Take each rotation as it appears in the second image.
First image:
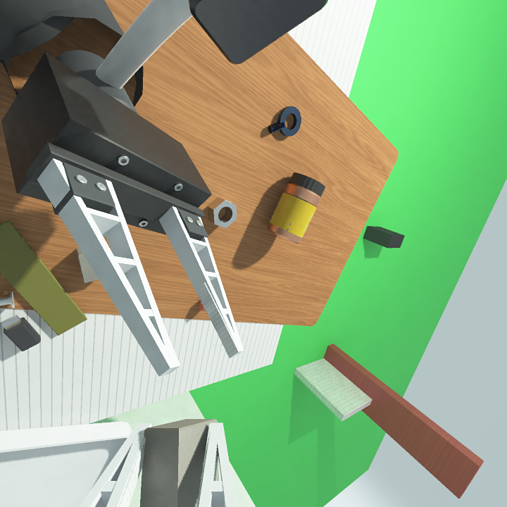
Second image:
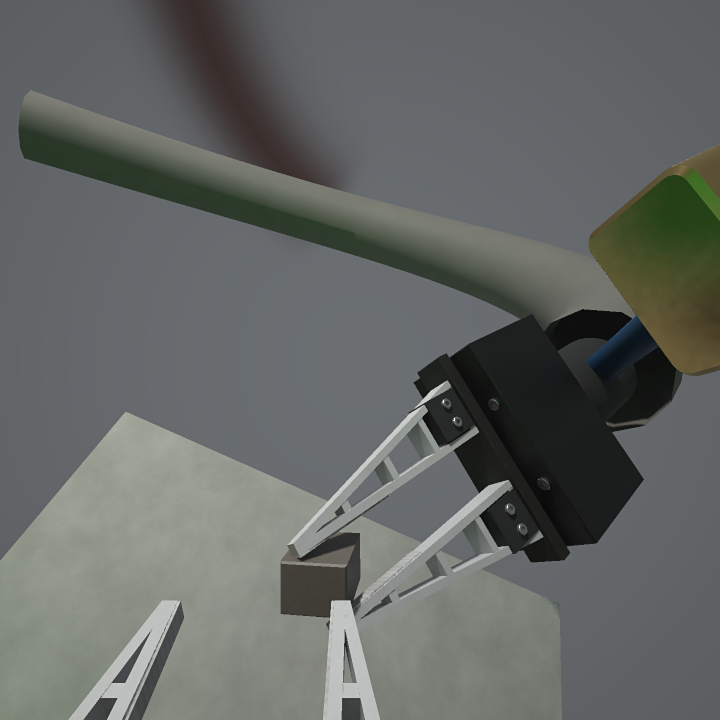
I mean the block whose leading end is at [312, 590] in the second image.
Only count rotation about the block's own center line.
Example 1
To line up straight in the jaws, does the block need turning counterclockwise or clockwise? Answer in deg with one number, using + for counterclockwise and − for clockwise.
+30

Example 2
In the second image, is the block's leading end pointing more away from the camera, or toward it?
toward

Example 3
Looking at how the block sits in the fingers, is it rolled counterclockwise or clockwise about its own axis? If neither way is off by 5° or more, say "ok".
clockwise
